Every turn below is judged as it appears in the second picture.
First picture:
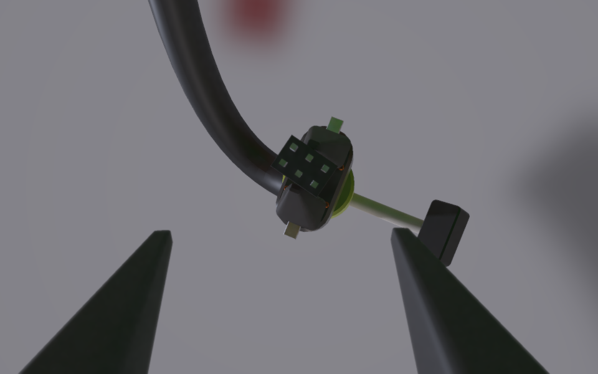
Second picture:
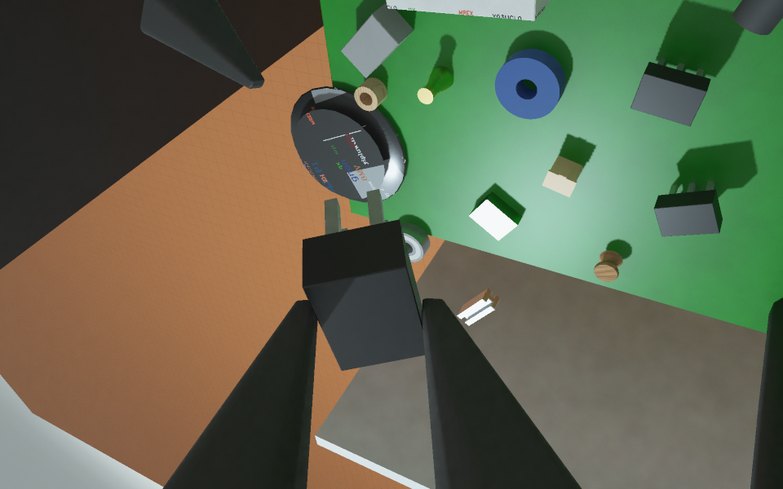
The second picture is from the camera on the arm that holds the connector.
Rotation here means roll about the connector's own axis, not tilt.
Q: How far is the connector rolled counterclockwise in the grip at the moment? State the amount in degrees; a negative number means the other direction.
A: 12
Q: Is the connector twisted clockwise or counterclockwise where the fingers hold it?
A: counterclockwise
